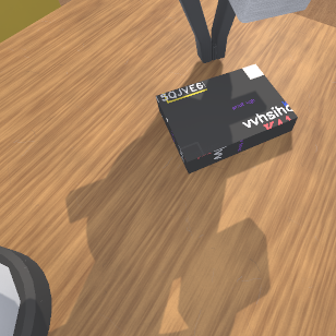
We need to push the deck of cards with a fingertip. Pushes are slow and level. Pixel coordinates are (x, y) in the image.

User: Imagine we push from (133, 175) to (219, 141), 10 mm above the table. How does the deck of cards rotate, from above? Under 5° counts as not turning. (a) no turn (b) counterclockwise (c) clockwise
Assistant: b
